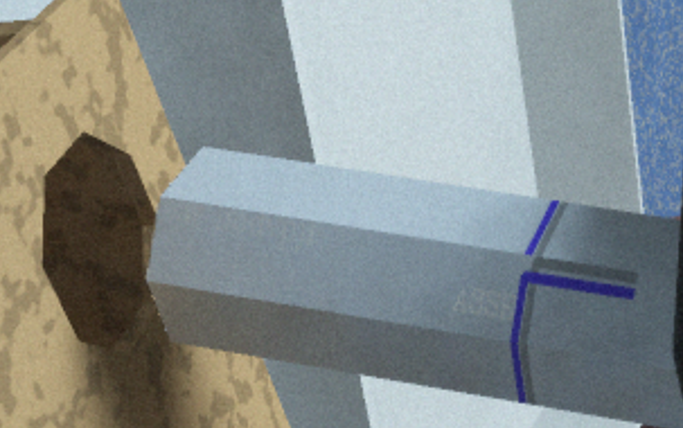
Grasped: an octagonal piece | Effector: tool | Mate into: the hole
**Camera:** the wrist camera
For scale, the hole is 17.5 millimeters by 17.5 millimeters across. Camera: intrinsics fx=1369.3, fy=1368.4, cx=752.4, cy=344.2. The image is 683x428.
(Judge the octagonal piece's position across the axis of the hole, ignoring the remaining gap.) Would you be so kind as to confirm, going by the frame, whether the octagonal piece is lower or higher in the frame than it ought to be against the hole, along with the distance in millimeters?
Lower, 0.8 mm
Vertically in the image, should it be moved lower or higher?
Higher
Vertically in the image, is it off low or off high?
Low
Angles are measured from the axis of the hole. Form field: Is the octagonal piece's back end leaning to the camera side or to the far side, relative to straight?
The back end leans 5° to the camera side.
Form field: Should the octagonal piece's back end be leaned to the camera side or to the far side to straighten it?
The back end should be leaned 5° to the far side.
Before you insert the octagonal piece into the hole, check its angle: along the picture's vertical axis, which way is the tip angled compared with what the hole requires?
Up
